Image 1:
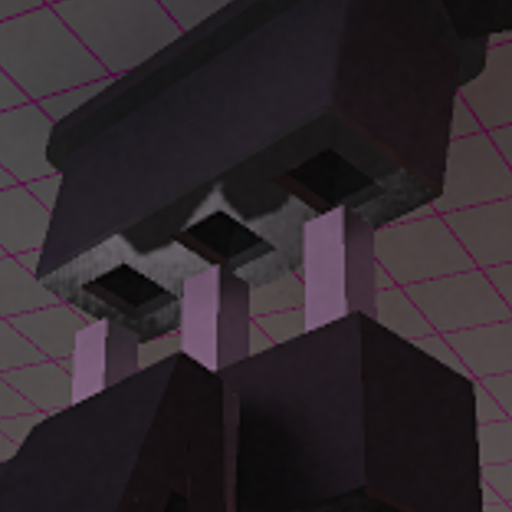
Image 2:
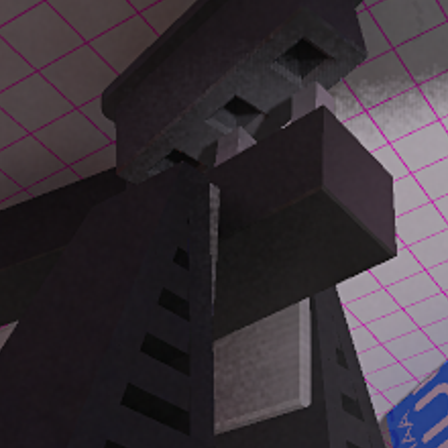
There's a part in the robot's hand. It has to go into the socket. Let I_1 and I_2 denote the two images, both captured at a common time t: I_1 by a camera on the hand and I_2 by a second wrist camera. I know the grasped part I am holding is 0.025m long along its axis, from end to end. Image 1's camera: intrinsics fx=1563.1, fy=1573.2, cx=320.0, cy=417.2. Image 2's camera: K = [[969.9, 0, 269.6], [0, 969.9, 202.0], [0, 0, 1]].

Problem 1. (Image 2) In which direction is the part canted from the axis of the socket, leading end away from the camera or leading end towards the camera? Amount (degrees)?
4 degrees away

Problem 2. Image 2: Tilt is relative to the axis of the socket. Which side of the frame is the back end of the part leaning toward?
Left

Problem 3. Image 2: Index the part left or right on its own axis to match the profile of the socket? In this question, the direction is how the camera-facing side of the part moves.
Left

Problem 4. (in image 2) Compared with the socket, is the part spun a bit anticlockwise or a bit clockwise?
clockwise
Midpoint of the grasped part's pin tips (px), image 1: [216, 282]
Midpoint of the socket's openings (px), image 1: [223, 242]
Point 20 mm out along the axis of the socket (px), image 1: [175, 467]
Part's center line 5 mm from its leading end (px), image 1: [215, 339]
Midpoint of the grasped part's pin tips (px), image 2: [238, 140]
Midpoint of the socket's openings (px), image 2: [237, 118]
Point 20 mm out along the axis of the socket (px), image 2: [252, 236]
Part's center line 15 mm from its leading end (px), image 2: [229, 226]
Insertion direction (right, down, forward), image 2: [-0.11, -0.74, 0.66]
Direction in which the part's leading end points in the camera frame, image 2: [0.05, -0.71, 0.70]
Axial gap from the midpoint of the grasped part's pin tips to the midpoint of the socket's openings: 3.9 mm
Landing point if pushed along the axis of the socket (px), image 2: [235, 120]
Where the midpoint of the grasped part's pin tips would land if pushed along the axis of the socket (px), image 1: [225, 241]
